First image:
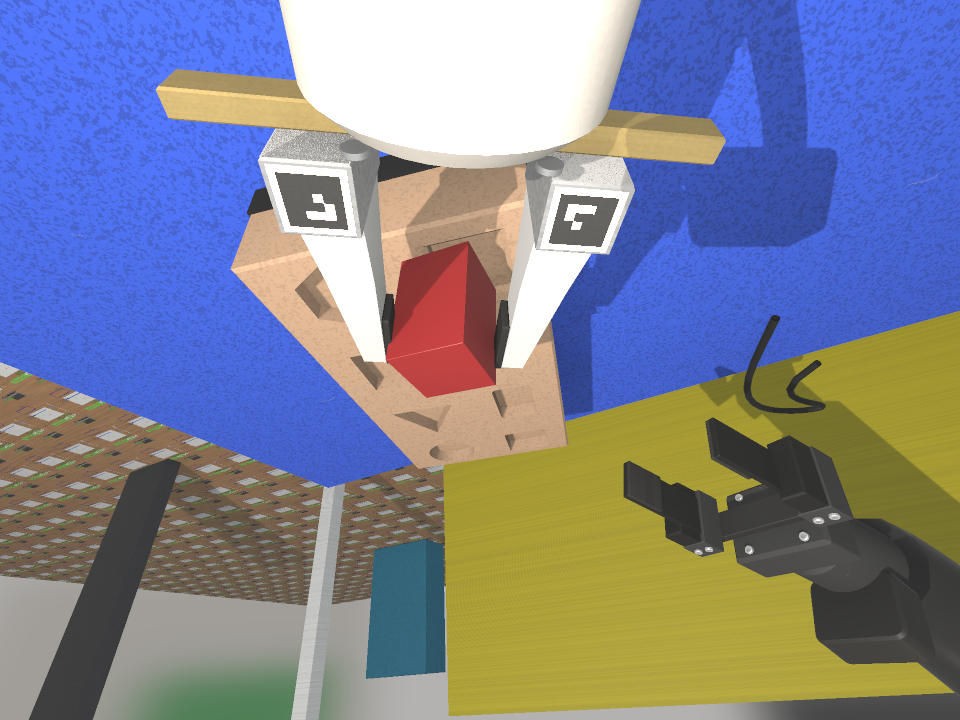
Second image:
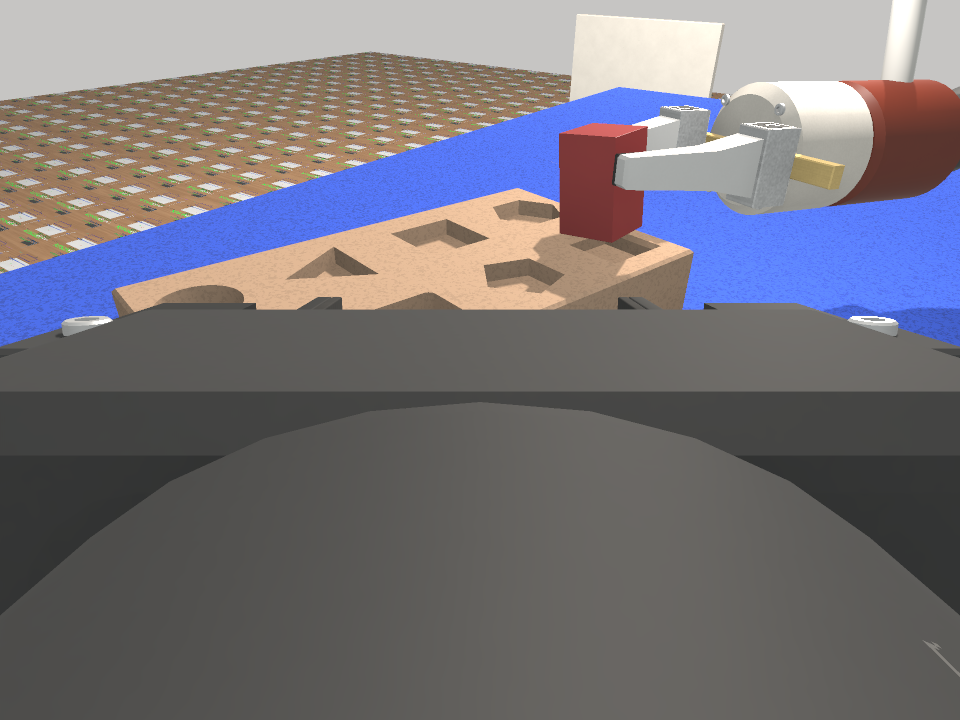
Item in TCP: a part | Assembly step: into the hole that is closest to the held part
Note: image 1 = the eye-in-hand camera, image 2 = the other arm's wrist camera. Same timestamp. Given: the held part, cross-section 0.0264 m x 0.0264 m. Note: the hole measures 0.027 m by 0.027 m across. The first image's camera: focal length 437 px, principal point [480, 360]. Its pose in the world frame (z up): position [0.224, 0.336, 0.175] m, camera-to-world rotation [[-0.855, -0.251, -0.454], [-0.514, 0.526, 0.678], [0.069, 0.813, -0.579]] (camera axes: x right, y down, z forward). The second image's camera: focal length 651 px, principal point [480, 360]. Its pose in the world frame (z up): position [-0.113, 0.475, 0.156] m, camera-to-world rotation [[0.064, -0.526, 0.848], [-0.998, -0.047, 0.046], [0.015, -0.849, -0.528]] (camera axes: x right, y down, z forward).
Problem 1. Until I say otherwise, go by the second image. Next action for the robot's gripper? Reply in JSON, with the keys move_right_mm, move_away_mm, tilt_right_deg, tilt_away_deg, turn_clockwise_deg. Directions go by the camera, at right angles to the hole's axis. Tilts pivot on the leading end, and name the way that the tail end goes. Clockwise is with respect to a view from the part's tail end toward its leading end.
{"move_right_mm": 4.9, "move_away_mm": -6.7, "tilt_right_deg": 5, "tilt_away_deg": -2, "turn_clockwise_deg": 10}
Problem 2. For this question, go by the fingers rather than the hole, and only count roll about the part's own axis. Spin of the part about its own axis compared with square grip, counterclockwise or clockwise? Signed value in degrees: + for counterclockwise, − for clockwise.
+28
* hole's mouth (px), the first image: [471, 269]
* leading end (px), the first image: [450, 275]
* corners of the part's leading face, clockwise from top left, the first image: [401, 261], [468, 240], [495, 289], [435, 305]
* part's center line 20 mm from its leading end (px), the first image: [447, 317]
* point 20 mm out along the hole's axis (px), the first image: [475, 308]
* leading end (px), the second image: [600, 229]
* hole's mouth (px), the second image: [610, 243]
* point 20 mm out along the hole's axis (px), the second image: [616, 199]
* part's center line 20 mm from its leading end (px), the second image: [602, 184]
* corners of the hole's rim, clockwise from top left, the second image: [566, 241], [607, 228], [654, 245], [614, 260]
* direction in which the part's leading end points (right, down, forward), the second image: [0.06, 0.88, 0.48]
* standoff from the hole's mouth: 3.5 mm
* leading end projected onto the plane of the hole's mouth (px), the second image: [600, 237]
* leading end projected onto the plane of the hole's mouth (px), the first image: [450, 269]
